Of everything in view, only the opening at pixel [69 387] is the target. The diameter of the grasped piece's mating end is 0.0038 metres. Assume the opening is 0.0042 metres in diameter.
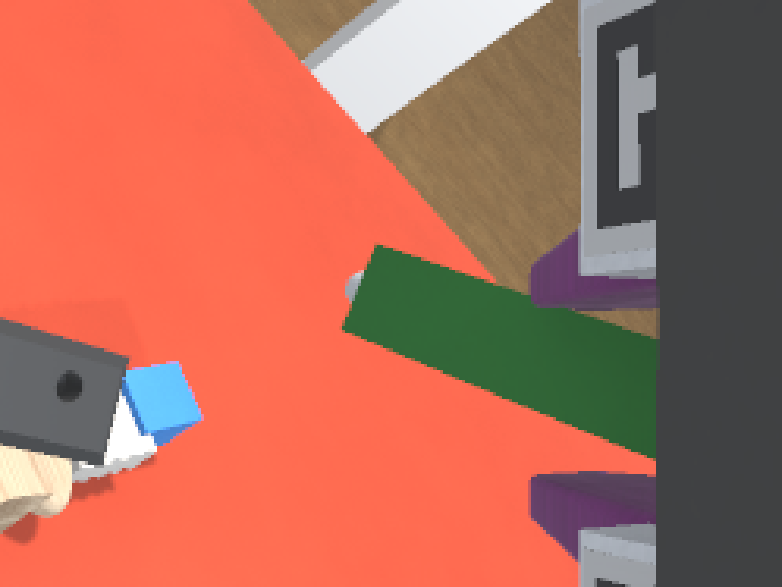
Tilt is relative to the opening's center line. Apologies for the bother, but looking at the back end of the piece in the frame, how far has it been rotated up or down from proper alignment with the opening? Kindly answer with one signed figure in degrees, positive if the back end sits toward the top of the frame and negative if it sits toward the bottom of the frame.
-10°
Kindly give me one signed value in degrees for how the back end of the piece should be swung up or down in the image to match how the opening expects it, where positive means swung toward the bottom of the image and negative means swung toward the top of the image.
-10°
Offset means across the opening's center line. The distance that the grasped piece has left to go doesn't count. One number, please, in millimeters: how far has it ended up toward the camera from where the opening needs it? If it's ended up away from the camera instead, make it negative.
+3.5 mm
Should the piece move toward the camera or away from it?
away
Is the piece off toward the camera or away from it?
toward
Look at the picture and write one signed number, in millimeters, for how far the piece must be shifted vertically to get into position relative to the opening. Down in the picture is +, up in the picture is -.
+17.3 mm
